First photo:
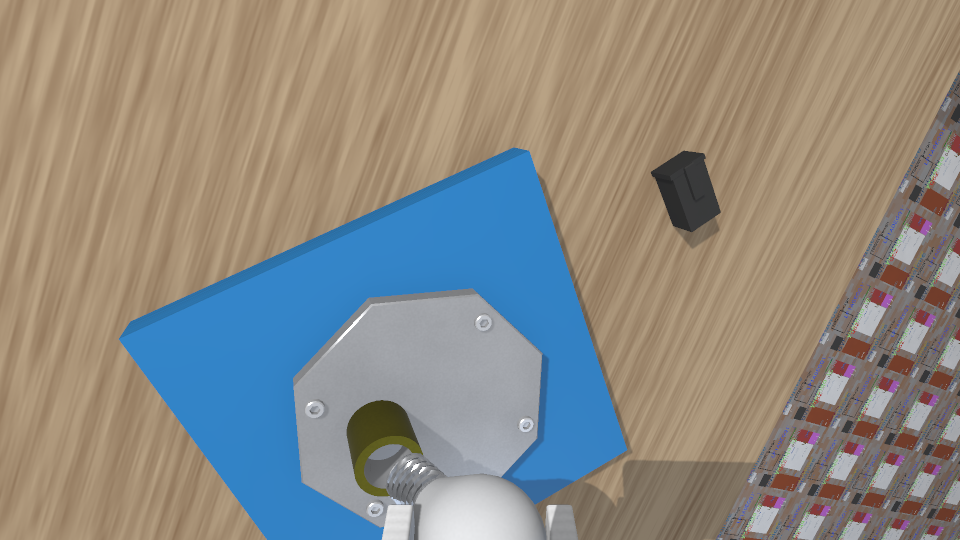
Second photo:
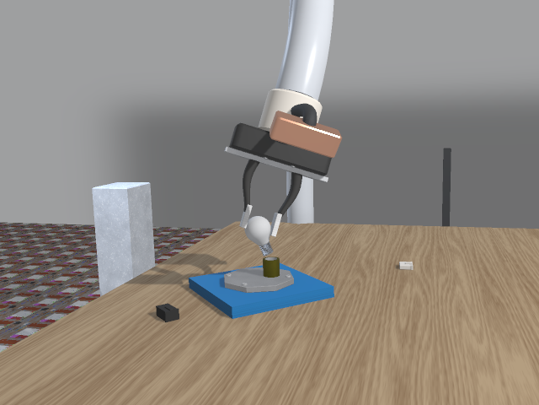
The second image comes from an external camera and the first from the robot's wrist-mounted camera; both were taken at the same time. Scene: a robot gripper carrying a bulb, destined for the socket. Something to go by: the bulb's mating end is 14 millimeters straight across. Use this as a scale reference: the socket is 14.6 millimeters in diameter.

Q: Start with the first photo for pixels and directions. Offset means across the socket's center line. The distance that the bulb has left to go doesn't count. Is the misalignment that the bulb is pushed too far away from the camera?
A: No
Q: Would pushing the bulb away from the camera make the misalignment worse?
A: No
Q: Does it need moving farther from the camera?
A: Yes.
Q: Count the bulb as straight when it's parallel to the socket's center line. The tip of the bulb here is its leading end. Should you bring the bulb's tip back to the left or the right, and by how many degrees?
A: The right, 20°
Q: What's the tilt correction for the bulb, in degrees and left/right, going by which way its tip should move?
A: 20° right
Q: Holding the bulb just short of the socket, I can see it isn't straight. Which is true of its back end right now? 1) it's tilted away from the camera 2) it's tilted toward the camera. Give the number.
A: 1
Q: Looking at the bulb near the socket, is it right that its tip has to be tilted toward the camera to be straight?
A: No
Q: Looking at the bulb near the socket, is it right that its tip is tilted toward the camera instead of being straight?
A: Yes
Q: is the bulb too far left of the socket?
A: no
